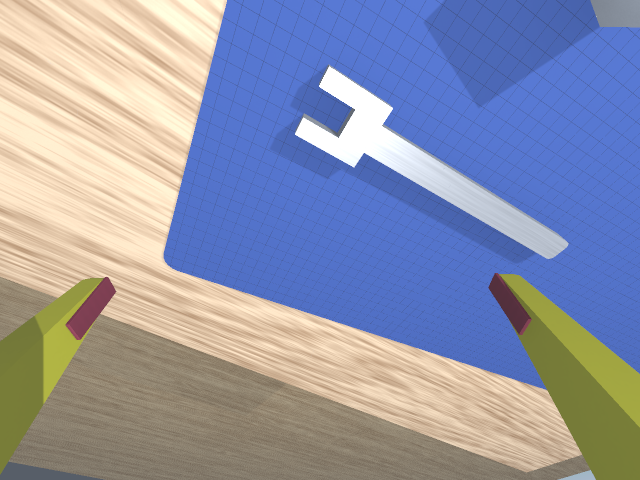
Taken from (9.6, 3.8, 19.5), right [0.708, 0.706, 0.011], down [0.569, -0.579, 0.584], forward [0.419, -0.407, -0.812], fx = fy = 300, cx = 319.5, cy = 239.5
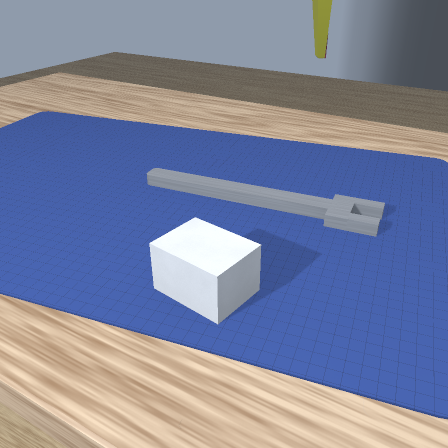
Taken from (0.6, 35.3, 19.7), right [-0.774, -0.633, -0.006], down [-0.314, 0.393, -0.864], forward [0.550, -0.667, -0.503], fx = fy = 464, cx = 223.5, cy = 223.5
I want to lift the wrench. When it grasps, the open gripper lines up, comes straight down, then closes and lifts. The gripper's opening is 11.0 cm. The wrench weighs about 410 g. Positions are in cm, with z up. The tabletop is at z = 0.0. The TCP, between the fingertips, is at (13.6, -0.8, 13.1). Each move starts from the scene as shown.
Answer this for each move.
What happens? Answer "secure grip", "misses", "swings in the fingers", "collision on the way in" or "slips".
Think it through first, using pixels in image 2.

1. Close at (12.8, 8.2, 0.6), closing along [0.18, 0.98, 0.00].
Open fingertips: (278, 281) and (373, 227)
Their height above the table: 0.6 cm
Way in: a finger hits the wrench at (372, 220).
Answer: collision on the way in

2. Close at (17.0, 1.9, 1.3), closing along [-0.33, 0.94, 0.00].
Open fingertips: (311, 227) and (332, 172)
Their height above the table: 1.3 cm
Way in: clear.
Between the pads: nothing. They close 0.2 cm short of it.
Answer: misses

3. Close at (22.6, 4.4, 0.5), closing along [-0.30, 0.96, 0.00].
Open fingertips: (231, 226) and (271, 175)
Their height above the table: 0.5 cm
Way in: clear.
The fingers overlap it by 0.6 cm from their tips.
Width at the pads: 1.8 cm
Once gripped, the pads press on it head-on.
Weight: about 410 g
Center of mass: (265, 197), 1.0 cm horizontally from the middle of where it's gripped
The pads can hold that.
Answer: secure grip
